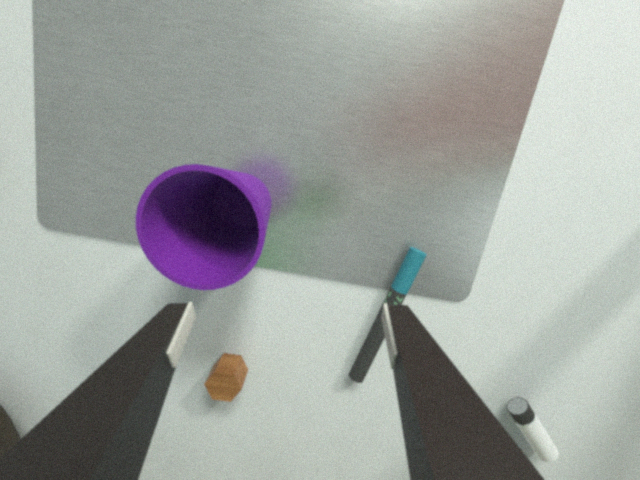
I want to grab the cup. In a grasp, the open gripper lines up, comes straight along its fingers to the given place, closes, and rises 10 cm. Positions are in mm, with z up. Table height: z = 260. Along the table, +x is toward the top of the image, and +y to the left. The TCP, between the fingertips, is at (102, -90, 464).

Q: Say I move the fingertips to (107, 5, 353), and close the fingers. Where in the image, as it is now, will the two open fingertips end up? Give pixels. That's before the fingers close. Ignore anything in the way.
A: (105, 220) and (199, 221)

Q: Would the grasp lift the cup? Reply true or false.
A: true
